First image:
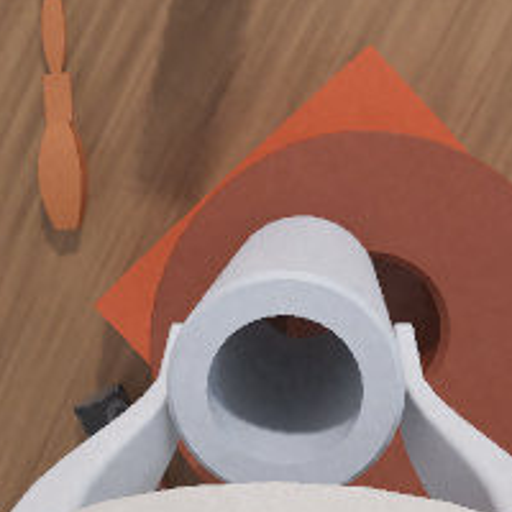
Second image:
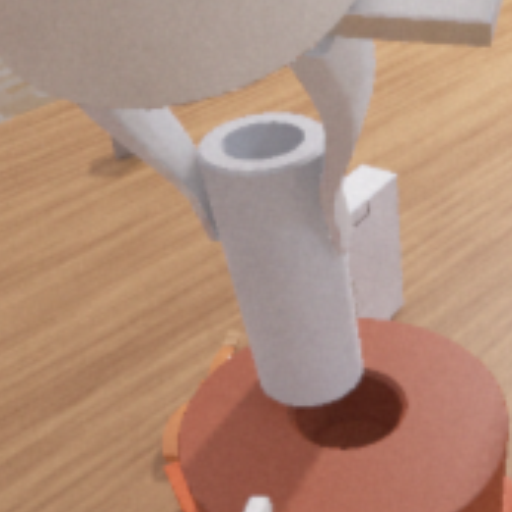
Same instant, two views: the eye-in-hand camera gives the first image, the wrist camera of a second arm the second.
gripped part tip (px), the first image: (302, 290)
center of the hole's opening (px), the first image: (368, 333)
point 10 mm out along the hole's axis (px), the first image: (371, 343)
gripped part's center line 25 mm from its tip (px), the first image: (298, 312)
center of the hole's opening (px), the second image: (348, 406)
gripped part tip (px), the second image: (311, 371)
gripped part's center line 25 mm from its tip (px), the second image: (298, 311)
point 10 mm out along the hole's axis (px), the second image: (345, 384)
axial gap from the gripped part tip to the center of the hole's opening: 3.4 mm
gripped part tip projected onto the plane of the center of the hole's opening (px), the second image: (312, 378)
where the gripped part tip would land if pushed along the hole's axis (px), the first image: (302, 288)
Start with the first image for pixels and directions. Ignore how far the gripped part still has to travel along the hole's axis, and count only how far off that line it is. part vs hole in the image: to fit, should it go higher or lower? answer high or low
low
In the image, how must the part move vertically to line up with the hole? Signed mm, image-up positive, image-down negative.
-11.1 mm
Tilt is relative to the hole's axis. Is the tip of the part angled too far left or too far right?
Too far right
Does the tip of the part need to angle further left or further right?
Further left
